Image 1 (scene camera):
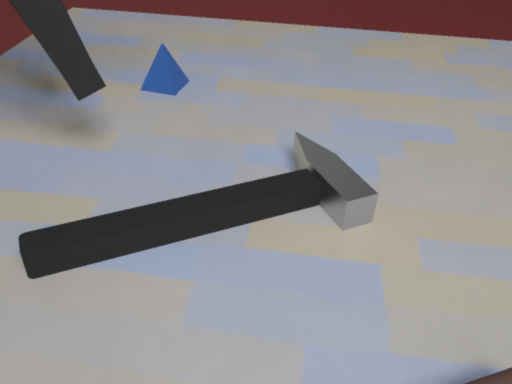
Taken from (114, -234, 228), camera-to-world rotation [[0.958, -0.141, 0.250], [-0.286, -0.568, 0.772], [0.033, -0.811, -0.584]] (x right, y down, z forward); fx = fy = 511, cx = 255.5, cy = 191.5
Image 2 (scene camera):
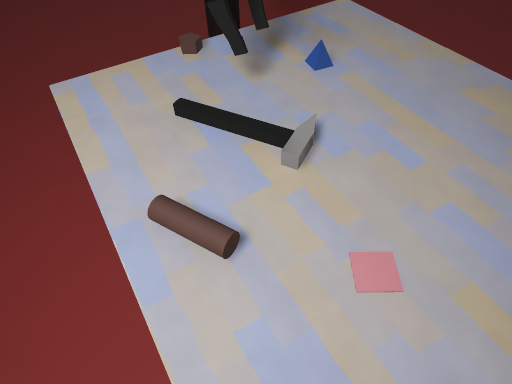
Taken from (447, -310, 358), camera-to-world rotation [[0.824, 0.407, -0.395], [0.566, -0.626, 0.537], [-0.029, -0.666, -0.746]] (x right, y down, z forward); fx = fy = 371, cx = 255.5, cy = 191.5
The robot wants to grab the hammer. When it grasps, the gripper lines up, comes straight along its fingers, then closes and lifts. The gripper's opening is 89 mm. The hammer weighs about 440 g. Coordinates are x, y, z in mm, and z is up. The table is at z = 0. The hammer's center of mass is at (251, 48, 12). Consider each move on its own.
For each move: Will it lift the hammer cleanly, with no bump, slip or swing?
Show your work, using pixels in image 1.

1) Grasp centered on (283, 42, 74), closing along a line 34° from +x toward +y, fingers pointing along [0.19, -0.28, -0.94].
Open fingertips: (337, 133) and (401, 89)
Their height above the table: 74 mm
Way in: clear.
Between the pads: nothing. They close 48 mm short of it.
Answer: No.

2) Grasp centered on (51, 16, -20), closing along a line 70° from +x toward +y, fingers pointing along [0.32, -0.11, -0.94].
Open fingertips: (2, 359) and (60, 251)
Their height above the table: -20 mm
Way in: a finger hits the table at (27, 229).
Answer: No.
